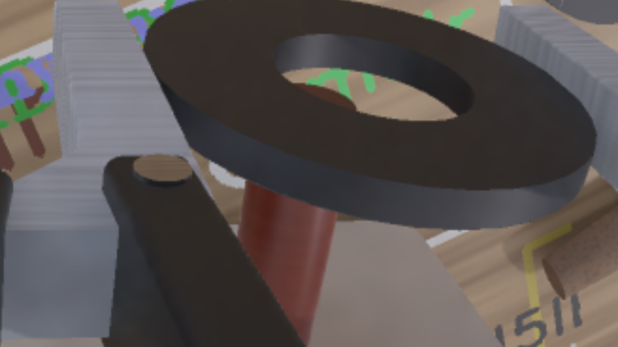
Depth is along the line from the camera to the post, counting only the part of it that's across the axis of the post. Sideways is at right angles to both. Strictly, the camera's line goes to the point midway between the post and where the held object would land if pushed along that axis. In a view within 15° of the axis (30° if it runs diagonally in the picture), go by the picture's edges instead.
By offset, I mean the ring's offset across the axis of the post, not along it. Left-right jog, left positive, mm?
7.2 mm

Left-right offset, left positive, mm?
-7.2 mm

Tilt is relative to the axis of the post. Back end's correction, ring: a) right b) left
b

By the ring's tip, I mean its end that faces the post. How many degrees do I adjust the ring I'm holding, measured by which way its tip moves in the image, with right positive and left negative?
3°

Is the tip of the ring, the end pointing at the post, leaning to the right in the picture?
No

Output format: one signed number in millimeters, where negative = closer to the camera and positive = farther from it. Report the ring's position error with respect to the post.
-19.8

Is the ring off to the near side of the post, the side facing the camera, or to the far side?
near
